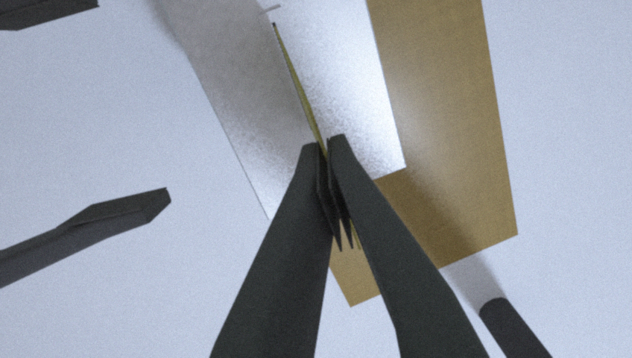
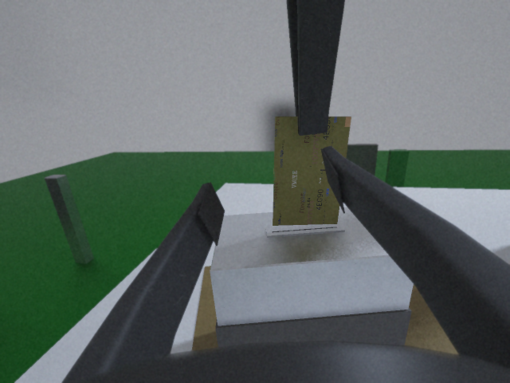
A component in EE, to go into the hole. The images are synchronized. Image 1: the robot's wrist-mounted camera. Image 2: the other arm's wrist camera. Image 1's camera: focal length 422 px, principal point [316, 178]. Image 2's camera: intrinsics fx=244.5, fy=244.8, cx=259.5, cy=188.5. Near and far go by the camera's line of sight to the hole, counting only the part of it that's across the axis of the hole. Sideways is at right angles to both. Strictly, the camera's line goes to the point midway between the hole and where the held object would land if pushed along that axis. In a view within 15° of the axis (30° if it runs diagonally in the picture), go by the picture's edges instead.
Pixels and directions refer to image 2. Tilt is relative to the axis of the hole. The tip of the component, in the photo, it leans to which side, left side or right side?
left
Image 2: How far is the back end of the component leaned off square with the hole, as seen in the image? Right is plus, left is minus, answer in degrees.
3°
